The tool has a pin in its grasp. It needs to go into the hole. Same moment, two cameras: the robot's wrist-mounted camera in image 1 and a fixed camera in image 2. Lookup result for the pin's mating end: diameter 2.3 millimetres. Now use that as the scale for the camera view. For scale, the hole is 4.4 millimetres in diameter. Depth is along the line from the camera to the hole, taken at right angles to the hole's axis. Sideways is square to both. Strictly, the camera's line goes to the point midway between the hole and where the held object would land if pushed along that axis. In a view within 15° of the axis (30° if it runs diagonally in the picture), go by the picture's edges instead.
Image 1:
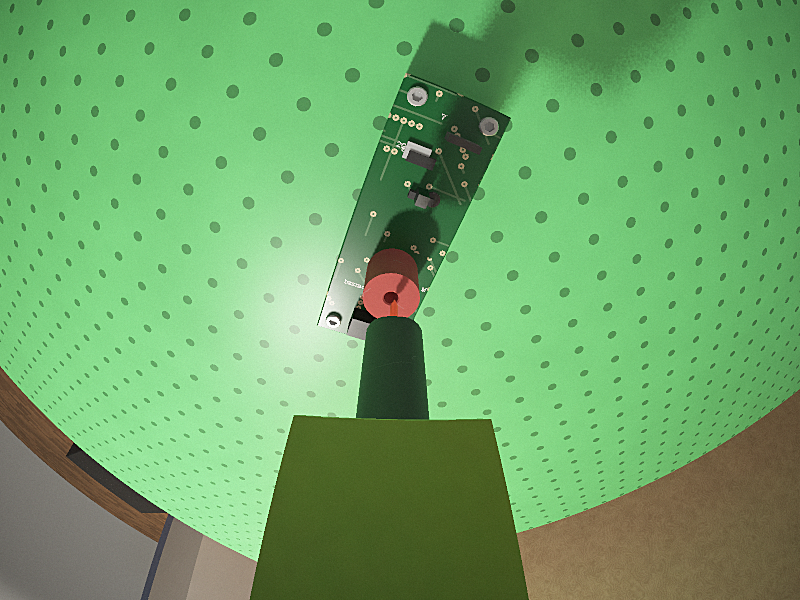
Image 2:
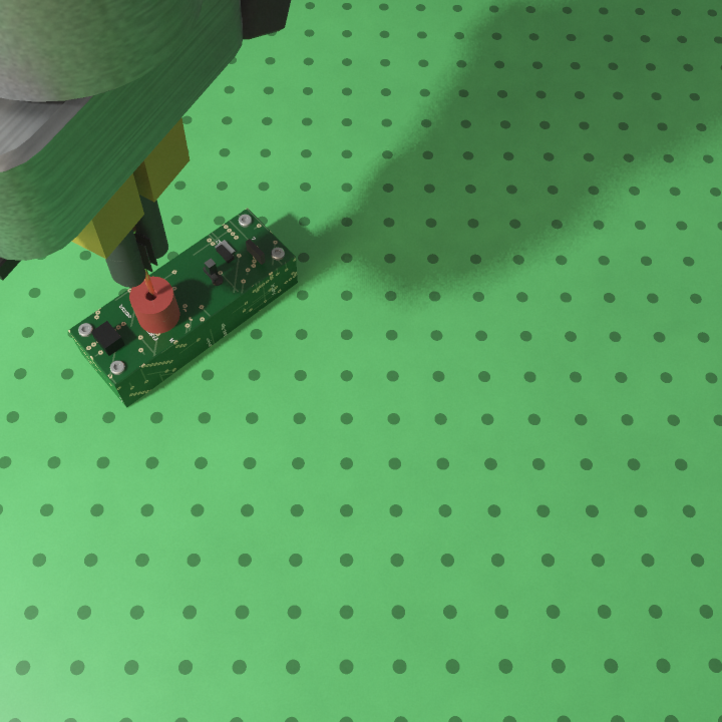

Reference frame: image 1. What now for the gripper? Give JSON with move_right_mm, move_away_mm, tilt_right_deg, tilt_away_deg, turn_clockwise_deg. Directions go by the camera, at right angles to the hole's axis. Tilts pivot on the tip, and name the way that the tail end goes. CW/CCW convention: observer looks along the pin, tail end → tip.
{"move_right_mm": -1.0, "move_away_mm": 0.1, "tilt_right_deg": 0, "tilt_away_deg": 0, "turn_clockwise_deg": 0}
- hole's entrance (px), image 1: (391, 298)
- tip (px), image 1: (394, 300)
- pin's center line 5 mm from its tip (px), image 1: (394, 309)
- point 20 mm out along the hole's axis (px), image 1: (389, 340)
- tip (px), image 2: (153, 294)
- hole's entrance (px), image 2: (151, 295)
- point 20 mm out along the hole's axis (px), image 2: (141, 268)
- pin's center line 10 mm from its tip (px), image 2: (148, 281)
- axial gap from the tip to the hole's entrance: 1 mm
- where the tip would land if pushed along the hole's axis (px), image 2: (153, 295)
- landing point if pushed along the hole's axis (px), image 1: (394, 298)
